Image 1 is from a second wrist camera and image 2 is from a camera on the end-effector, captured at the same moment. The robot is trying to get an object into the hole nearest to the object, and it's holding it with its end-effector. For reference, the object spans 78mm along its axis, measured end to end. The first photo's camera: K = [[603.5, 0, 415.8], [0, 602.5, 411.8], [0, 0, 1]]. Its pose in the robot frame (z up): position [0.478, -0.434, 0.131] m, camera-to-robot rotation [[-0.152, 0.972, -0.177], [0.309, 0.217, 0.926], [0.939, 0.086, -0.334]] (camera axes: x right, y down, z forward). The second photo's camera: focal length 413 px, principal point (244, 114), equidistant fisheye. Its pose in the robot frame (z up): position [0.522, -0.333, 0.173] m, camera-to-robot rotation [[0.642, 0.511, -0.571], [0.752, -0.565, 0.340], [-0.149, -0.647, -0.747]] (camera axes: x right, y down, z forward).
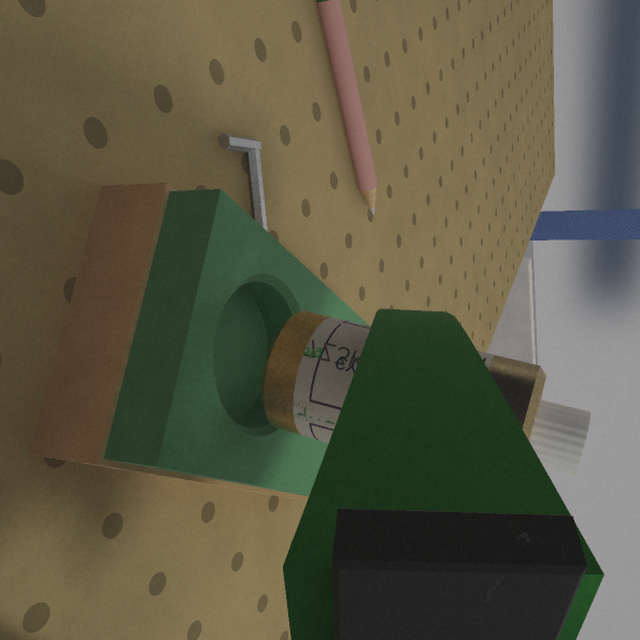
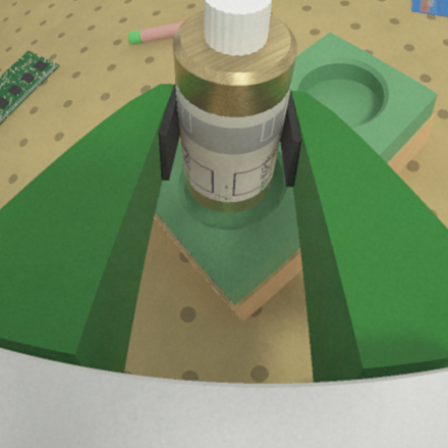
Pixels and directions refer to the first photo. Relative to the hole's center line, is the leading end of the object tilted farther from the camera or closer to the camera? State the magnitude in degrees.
Closer, 7°
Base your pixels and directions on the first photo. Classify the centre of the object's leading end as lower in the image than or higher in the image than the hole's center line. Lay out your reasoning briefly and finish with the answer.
Leading end at (287, 368), hole at (266, 356)
Gap along the axis ≈ 9.5 mm
Pushed straight in, it lands at (256, 366)
Its miss has a component of 11.1 px down in the image
Scale that way ≈ 3.67 px/mm
Offset = 11.1 / 3.67 = 3.0 mm
=> Lower
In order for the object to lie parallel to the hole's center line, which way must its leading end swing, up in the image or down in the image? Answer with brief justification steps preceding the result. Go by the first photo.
Leading end at (287, 368)
50 mm back along its center line: (470, 415)
If it were straight, that would be at (470, 381)
The difference has a component of 34.6 px down in the image
At about 4.12 px/mm, that's 34.6 / 4.12 = 8.4 mm
Its tail end leans asin(8.4 / 50) = 10° that way, so its leading end points up in the image
=> Down
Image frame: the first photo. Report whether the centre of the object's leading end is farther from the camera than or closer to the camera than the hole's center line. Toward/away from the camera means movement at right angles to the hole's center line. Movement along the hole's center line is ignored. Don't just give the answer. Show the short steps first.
The first photo: leading end at (287, 368), hole at (266, 356)
The second photo: leading end at (228, 177), hole at (232, 178)
Let g be the gap along the axis, d the offset away from the first photo's camera, and s the offset downward in the first photo
s ≈ 3.0 mm
In the first photo it looks 5.6 mm out along the axis: 0.83 g + 0.56 d - 0.01 s = 5.6
In the second photo it looks -1.3 mm across the axis (right is positive): 0.78 d + 0.63 s = -1.3
Solving: g = 9.5 mm, d = -4.1 mm
=> Closer
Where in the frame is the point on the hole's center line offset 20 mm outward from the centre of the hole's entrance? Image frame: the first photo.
(331, 360)
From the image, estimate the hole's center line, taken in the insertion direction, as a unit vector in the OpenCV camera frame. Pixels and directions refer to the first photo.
[-0.94, -0.09, 0.33]
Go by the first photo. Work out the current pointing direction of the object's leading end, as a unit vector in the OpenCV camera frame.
[-0.95, -0.25, 0.20]
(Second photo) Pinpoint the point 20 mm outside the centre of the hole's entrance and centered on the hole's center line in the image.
(222, 149)
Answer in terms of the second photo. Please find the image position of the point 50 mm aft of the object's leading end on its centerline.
(233, 79)
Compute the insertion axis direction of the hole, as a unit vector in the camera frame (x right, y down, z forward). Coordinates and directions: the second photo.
[0.15, 0.65, 0.75]
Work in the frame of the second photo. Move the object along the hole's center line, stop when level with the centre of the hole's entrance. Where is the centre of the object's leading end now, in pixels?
(232, 190)
